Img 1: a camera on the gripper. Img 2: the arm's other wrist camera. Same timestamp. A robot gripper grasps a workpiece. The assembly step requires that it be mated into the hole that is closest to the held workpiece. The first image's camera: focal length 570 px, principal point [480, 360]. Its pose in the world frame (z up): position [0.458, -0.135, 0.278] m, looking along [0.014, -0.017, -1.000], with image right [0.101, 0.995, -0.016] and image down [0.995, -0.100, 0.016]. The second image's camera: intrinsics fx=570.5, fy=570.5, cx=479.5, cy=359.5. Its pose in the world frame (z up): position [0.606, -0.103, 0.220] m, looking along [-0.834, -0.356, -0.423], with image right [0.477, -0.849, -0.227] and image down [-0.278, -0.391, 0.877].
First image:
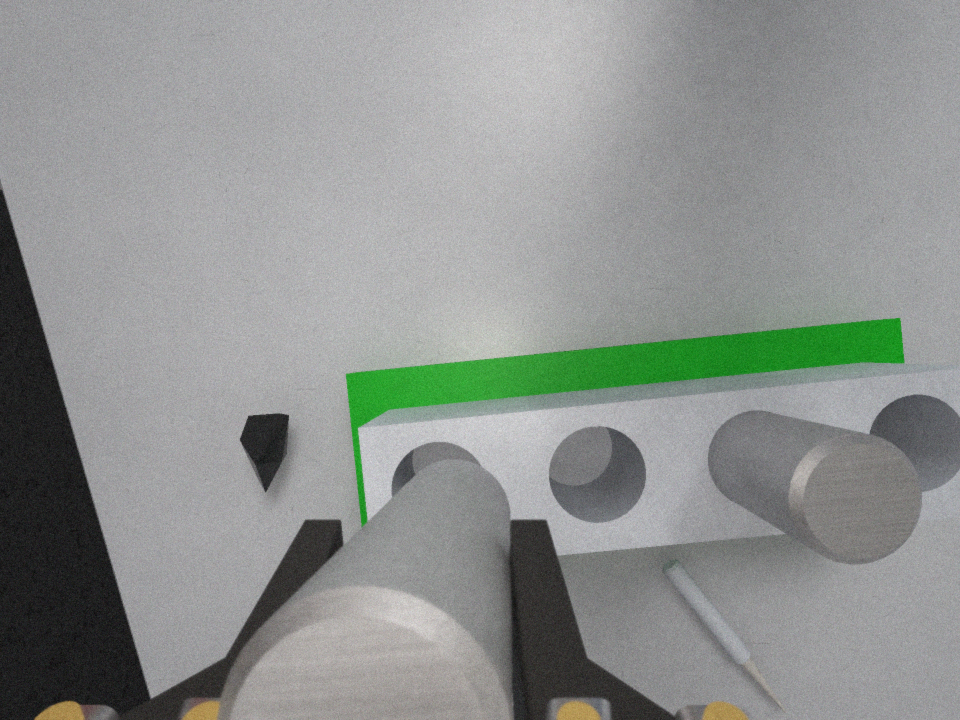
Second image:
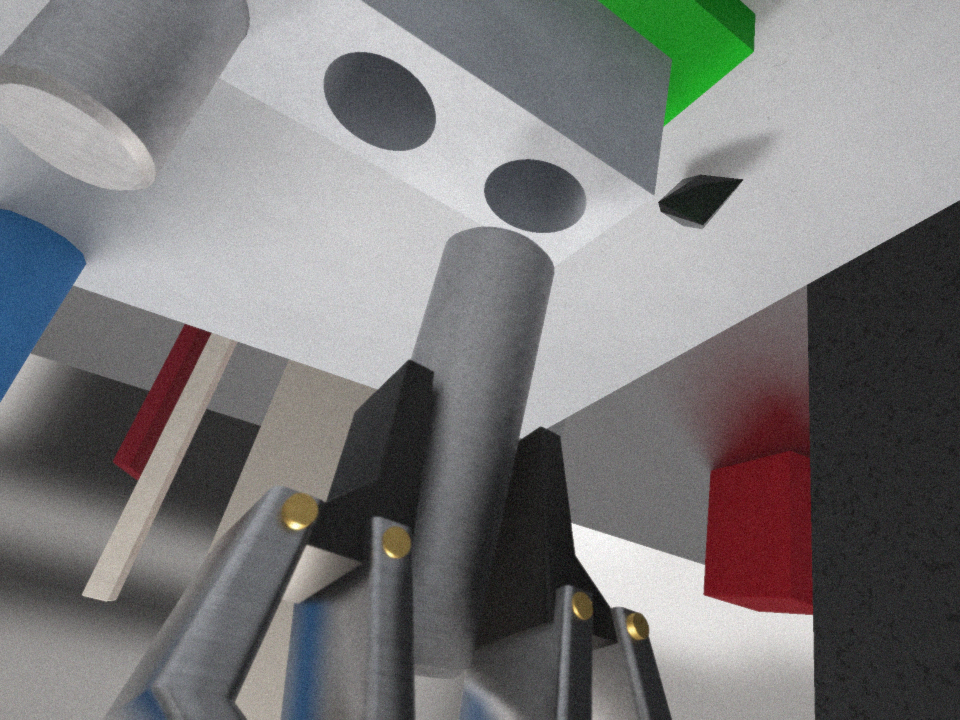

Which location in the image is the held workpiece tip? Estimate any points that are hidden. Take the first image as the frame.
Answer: [454, 514]

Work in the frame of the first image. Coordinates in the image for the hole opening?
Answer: [439, 489]

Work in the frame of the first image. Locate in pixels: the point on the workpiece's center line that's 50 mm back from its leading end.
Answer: [425, 585]

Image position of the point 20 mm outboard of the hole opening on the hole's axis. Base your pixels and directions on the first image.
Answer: [432, 508]

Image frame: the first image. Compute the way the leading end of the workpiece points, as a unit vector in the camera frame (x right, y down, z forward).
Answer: [0.05, 0.04, 1.00]

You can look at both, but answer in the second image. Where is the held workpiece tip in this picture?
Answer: [500, 256]

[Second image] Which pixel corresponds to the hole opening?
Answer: [534, 199]

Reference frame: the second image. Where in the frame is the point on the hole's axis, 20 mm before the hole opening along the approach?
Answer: [519, 258]

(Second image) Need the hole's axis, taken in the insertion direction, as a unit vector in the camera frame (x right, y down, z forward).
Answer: [0.23, -0.88, 0.42]

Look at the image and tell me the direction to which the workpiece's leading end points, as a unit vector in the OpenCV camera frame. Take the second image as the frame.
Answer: [0.23, -0.90, 0.36]

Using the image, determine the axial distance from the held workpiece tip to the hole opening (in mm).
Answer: 23.1 mm

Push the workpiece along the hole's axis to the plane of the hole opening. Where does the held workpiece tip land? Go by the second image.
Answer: [519, 186]

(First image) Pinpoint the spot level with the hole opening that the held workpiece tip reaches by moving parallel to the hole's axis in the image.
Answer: [459, 491]

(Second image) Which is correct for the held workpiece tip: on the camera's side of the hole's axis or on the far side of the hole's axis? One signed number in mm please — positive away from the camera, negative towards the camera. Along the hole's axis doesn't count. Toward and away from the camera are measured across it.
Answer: -3.2

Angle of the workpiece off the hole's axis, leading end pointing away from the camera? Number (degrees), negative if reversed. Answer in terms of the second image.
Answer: -4

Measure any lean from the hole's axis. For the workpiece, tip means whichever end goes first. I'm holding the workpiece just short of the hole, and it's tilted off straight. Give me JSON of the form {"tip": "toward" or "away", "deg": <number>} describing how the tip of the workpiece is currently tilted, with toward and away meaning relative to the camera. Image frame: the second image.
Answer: {"tip": "toward", "deg": 4}
